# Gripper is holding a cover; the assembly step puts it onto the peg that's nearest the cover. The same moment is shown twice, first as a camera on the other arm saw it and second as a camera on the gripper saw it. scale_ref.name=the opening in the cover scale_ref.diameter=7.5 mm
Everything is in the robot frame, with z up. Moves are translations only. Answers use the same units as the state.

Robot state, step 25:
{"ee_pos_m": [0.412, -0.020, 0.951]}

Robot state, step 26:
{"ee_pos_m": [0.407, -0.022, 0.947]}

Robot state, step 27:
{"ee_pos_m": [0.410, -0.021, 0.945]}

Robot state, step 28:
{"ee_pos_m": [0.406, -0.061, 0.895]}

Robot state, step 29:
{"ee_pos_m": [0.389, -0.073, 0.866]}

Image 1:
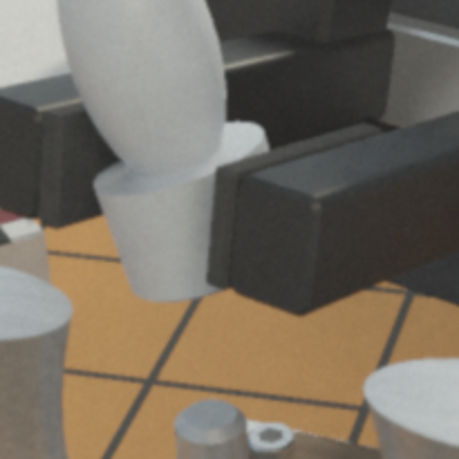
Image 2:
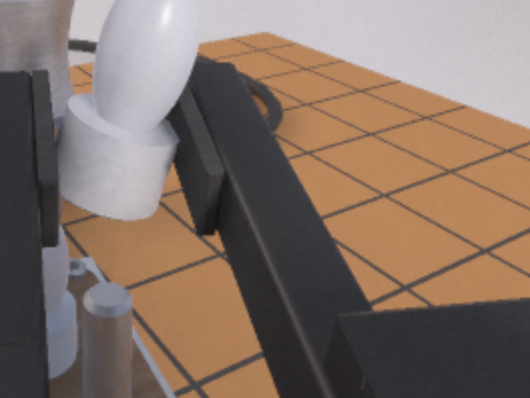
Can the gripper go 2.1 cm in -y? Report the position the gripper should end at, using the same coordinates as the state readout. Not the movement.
[0.389, -0.094, 0.866]
